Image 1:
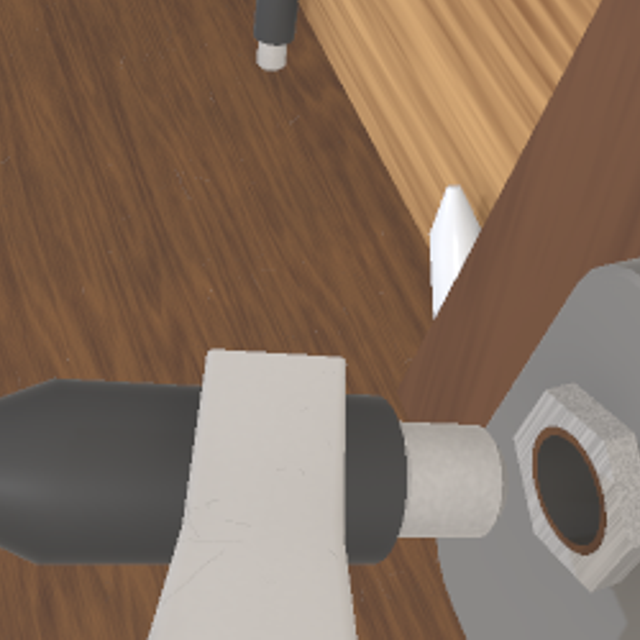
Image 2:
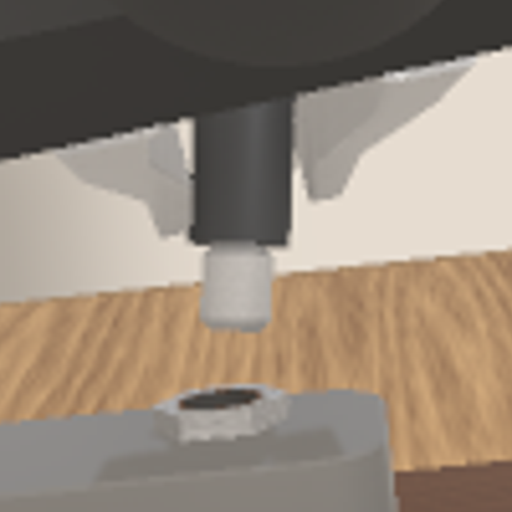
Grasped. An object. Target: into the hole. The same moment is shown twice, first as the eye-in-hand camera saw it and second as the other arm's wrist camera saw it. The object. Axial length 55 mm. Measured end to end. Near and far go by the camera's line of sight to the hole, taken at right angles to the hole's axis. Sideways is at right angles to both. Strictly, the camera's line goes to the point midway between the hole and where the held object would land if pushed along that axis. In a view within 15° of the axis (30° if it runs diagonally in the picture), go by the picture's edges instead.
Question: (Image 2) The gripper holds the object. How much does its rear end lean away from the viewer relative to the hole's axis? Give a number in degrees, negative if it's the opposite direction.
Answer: +12
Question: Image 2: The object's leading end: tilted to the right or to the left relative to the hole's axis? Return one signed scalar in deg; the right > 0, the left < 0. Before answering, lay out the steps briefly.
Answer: Leading end at (235,330)
30 mm back along its center line: (243,147)
If it were straight, that would be at (215,148)
The difference has a component of 28.5 px to the right
At about 6.19 px/mm, that's 28.5 / 6.19 = 4.6 mm
Its rear end leans asin(4.6 / 30) = 9° that way, so its leading end points to the left
Answer: -9
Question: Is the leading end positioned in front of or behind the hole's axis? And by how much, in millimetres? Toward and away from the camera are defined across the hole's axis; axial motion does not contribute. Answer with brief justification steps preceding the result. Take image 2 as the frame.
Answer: Image 2: leading end at (235,330), hole at (219,399)
Image 1: leading end at (489,481), hole at (567,489)
Let g be the gap along the axis, d the offset away from image 2's camera, and s the offset to the right in image 2
s ≈ 3.6 mm
In image 2 it looks 10.7 mm out along the axis: 0.98 g + 0.22 d = 10.7
In image 1 it looks -3.1 mm across the axis (down is positive): -0.91 d - 0.4 s = -3.1
Solving: g = 10.5 mm, d = 1.8 mm
Answer: Behind, 1.8 mm
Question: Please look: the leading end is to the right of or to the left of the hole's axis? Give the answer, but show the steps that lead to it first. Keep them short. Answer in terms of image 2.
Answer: Leading end at (235,330), hole at (219,399)
Gap along the axis ≈ 10.6 mm
Pushed straight in, it lands at (241,394)
Its miss has a component of 22.6 px to the right
Scale that way ≈ 6.2 px/mm
Offset = 22.6 / 6.2 = 3.6 mm
Answer: Right
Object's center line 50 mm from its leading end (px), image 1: (25,468)
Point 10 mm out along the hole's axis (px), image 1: (492,512)
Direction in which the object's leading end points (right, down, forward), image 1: [0.92, 0.15, 0.37]
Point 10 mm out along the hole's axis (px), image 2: (213,339)
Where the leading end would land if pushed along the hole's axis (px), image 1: (569,457)
